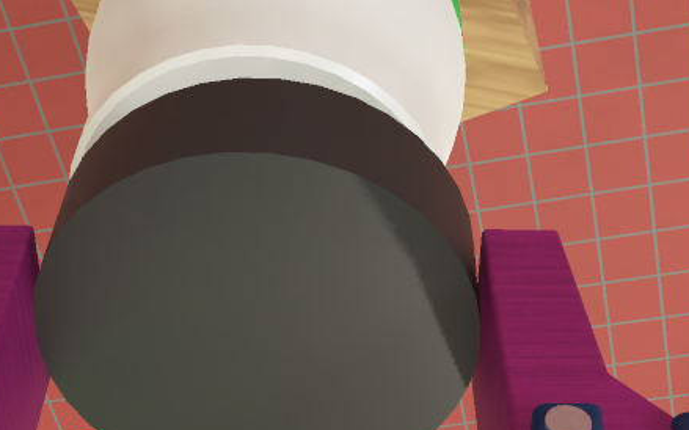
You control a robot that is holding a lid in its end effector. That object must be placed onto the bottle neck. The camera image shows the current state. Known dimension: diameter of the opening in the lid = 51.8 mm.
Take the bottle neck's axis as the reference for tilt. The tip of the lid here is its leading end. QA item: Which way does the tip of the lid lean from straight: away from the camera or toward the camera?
The tip leans 2° toward the camera.
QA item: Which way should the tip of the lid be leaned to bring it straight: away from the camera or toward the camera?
The tip should be leaned 2° away from the camera.
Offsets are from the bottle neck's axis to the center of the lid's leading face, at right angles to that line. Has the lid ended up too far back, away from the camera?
Yes
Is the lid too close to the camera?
No.
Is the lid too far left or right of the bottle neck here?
right
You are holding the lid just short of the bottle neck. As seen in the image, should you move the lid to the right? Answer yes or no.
No
